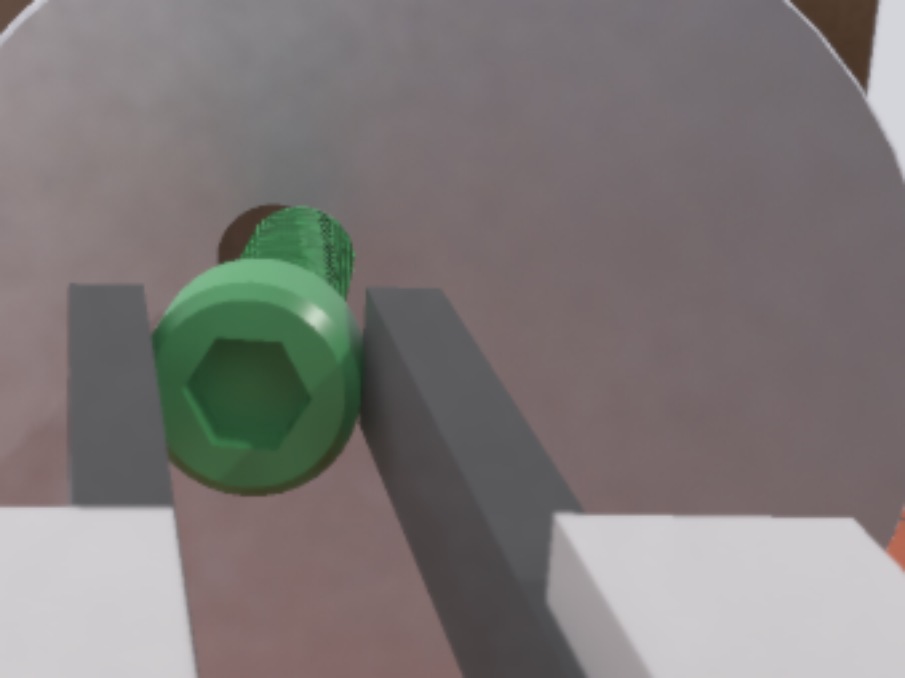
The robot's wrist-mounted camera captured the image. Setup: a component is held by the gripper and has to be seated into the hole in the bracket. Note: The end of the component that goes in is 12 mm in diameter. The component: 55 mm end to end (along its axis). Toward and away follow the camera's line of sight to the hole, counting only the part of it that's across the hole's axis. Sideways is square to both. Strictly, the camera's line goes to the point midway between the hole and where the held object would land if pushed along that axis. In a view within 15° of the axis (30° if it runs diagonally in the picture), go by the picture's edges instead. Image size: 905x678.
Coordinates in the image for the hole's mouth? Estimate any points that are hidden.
(271, 257)
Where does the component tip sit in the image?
(300, 258)
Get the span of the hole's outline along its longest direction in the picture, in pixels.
110 px
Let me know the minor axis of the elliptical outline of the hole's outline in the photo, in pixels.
104 px
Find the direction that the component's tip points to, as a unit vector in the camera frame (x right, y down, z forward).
[0.21, -0.21, 0.96]
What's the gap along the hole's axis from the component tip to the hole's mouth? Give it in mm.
6.9 mm
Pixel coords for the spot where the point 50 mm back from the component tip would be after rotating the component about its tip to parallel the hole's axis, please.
(369, 418)
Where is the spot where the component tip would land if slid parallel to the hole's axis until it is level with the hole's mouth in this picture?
(293, 241)
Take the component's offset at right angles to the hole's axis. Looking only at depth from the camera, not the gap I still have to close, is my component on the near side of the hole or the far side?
It's on the near side.
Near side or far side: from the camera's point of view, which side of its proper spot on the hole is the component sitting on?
Near side
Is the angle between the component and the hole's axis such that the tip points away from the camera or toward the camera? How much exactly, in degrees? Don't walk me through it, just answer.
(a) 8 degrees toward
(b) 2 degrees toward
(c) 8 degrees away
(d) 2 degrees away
c
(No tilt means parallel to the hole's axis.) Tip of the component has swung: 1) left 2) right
2
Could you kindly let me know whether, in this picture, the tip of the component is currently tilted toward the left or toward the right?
The tip is tilted toward the right.
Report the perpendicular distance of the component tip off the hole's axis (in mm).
3.1 mm
